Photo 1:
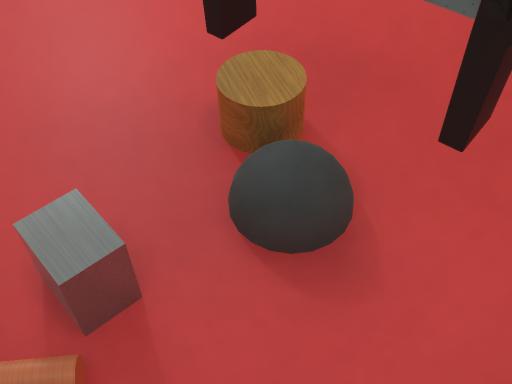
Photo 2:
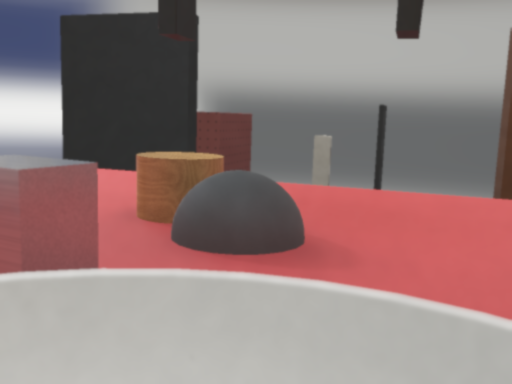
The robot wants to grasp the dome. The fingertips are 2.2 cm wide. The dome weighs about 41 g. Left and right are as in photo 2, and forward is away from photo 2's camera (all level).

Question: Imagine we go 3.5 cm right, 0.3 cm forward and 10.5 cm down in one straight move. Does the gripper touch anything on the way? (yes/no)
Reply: yes
